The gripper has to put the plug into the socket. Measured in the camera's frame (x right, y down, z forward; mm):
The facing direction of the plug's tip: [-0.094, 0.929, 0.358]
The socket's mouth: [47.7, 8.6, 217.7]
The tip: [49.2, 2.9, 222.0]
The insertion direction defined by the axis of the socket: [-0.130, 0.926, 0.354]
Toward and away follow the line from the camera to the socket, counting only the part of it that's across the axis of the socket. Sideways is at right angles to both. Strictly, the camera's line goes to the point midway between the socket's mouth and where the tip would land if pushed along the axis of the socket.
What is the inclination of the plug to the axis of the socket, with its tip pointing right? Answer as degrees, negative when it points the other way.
2
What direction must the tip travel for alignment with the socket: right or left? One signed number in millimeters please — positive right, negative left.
1
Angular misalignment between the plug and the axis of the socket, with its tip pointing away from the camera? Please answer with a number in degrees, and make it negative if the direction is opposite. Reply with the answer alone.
1
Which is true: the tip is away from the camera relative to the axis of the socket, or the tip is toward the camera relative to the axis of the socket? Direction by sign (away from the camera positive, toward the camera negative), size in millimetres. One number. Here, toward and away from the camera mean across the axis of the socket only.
6
